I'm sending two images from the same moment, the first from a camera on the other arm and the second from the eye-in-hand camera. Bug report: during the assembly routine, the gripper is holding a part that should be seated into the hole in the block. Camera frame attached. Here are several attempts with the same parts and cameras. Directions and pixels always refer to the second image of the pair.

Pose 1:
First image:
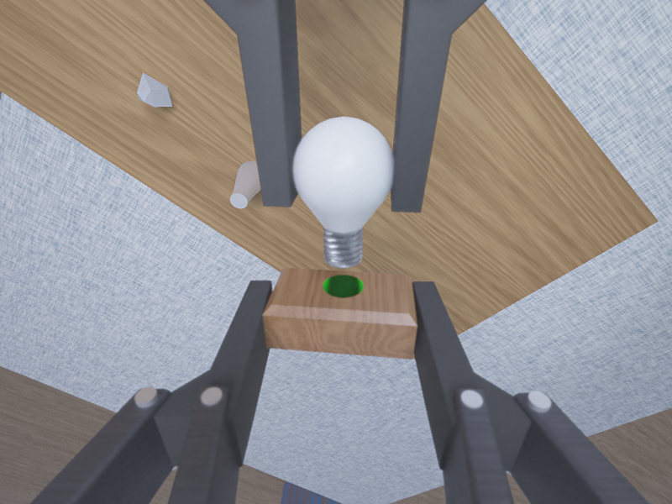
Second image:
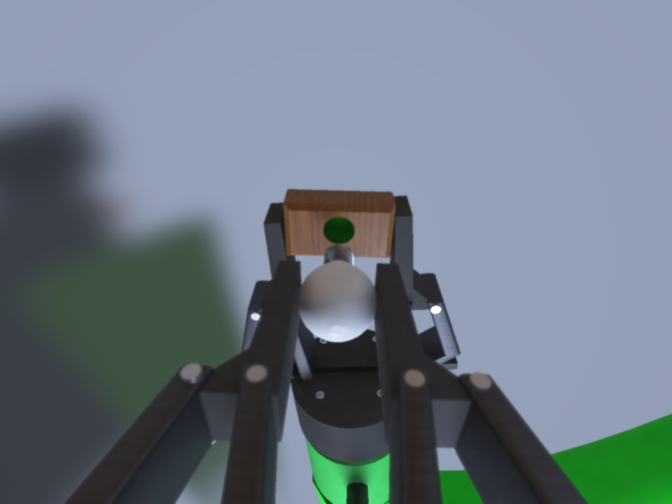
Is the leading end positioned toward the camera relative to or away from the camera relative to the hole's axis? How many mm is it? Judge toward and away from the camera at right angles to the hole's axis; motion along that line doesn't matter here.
Away, 4.0 mm
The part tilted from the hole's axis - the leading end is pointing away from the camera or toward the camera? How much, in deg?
0°
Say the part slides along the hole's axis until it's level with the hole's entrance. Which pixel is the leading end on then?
(339, 238)

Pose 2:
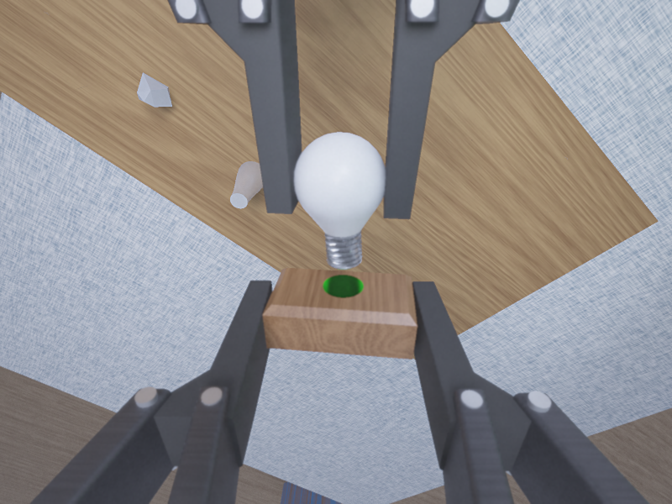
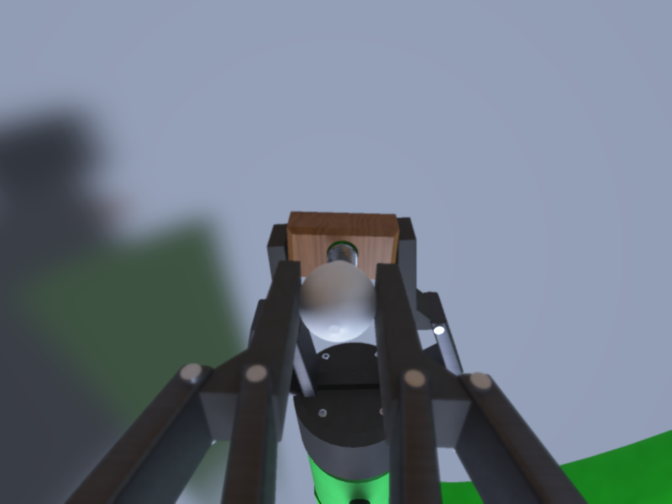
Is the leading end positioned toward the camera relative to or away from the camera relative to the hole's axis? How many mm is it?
Toward, 4.1 mm
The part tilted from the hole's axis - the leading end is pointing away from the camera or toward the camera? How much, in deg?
0°
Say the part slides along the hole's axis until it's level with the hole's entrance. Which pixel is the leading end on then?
(342, 246)

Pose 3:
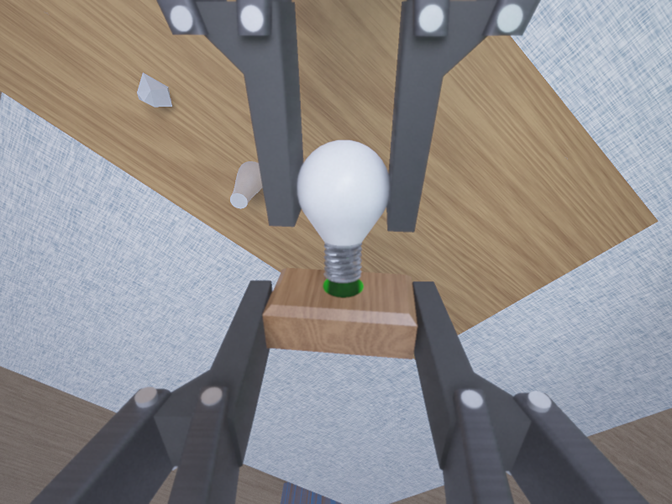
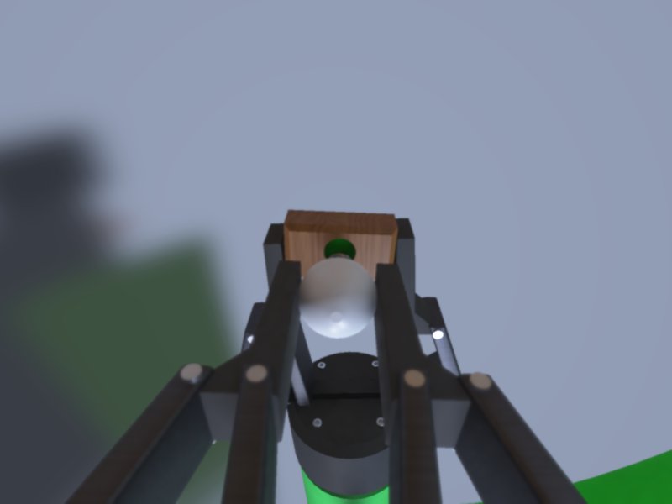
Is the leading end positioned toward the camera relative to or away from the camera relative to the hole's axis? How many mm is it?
Away, 3.0 mm
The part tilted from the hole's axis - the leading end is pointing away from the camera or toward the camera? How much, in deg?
Away, 10°
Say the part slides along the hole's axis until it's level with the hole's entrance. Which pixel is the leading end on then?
(339, 258)

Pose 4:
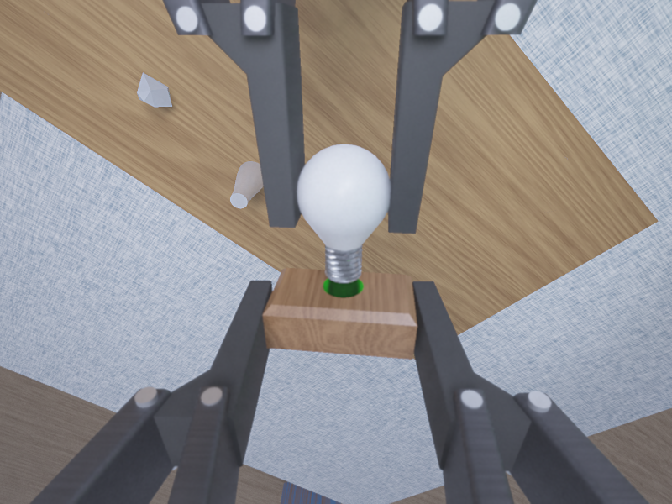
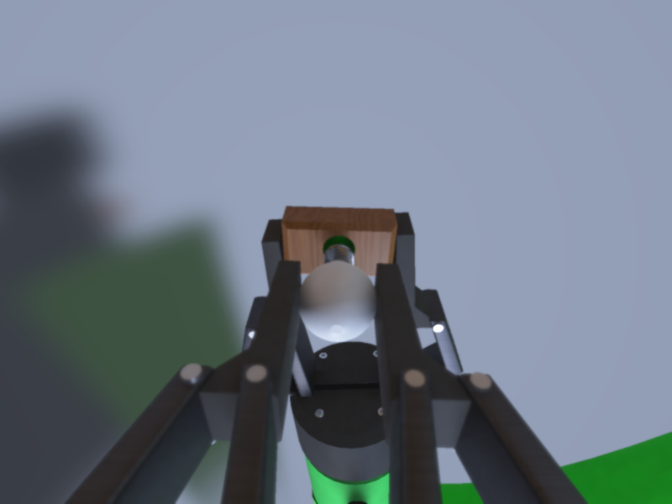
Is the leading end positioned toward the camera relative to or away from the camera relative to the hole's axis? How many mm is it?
0.0 mm
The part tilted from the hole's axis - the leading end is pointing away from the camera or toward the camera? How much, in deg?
0°
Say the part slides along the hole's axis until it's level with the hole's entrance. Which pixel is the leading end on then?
(338, 249)
